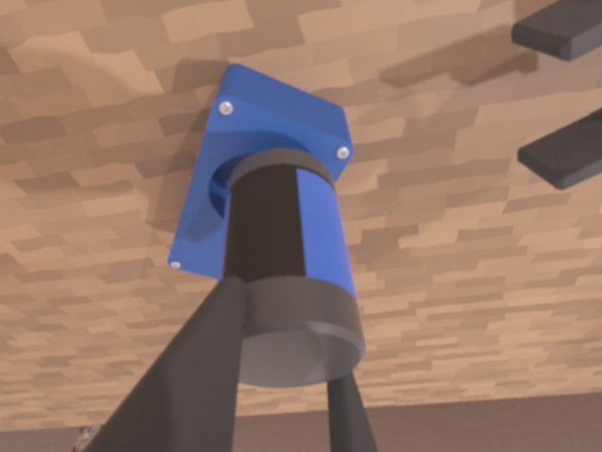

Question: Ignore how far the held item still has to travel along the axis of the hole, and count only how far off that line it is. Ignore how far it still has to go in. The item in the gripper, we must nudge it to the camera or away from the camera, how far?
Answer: Away from the camera, 13.5 mm.

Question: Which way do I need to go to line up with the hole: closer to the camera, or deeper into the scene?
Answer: Deeper into the scene.

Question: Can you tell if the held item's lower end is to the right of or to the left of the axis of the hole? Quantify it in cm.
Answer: 1.03 cm right

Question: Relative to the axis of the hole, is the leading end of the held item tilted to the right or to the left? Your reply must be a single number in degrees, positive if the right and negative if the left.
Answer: -3

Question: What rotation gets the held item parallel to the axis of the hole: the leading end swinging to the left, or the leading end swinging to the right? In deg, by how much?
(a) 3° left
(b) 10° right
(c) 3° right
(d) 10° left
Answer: c

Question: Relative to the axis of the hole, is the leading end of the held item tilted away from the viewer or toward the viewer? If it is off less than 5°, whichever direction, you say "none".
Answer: none

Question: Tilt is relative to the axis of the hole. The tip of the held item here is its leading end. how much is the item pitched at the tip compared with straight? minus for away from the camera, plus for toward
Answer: +4°

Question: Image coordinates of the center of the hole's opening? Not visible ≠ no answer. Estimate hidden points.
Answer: (259,196)

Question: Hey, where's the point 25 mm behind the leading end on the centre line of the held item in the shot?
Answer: (282,228)

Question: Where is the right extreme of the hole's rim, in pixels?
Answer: (310,200)

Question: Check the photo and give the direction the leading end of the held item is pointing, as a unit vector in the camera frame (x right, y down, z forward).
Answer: [-0.05, -0.73, 0.68]

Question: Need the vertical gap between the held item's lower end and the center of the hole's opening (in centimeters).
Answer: 0.98

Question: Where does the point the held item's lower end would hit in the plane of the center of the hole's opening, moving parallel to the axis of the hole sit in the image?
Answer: (281,176)
